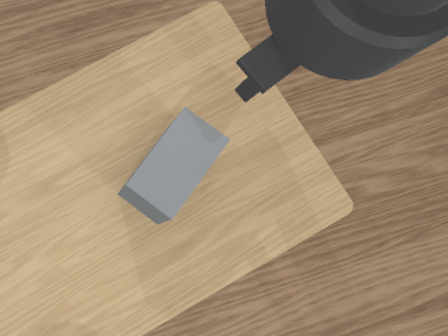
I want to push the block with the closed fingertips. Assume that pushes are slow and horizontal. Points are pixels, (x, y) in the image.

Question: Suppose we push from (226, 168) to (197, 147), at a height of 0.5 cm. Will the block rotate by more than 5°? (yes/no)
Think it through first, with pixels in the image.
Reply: In the image, it goes mostly left.
The center of mass is at (170, 168). Projected to the push's height, it's at (164, 173).
The push's line passes above the center of mass.
Pushing left, above the center of mass, turns it counterclockwise.
Answer: yes
